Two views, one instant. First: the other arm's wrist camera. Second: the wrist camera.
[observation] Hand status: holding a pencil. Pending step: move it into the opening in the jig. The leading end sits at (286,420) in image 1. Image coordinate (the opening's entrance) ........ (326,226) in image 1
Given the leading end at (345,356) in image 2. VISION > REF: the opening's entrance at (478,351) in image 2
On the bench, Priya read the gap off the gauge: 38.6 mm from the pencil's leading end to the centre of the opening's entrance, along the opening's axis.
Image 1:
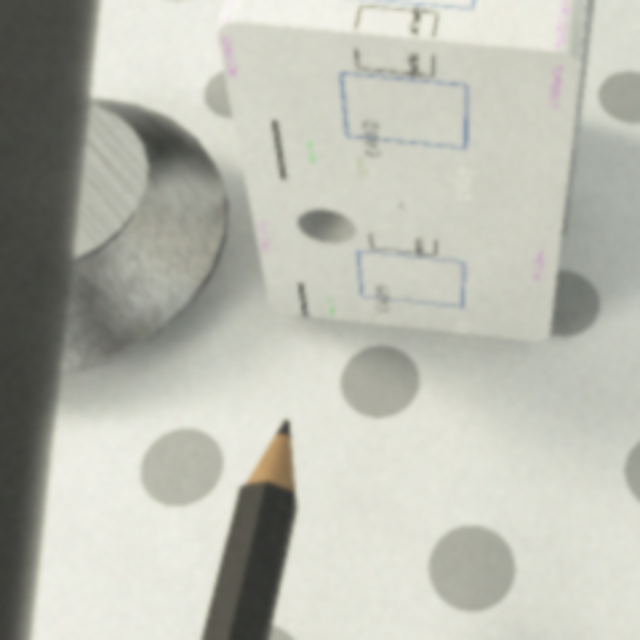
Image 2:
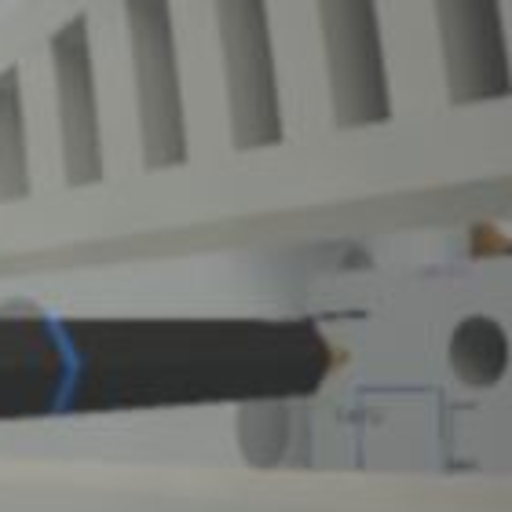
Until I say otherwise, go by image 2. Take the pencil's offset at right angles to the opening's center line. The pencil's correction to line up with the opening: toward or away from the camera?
Toward

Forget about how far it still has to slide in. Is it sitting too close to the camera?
No

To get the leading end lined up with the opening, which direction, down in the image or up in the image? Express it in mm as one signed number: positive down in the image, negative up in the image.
0.2

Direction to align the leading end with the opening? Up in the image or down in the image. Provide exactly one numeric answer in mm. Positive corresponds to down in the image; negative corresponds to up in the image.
0.2

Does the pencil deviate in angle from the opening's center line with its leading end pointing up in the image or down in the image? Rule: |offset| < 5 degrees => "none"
none

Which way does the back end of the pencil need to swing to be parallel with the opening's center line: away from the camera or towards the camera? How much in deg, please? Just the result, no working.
Away, 4 degrees

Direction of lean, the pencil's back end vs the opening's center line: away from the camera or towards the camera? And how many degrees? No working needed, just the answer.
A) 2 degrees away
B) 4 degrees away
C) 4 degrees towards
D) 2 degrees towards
C

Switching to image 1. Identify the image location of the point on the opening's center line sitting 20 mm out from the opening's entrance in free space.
(306,318)

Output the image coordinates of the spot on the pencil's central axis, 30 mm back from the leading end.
(247,587)

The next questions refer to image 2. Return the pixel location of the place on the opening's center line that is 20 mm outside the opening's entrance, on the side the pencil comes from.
(423,354)

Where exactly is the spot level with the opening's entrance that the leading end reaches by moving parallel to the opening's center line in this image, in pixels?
(462,351)

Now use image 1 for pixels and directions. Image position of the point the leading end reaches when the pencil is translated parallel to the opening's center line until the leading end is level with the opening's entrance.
(327,235)

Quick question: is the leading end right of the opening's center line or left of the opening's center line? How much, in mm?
Right, 0.4 mm
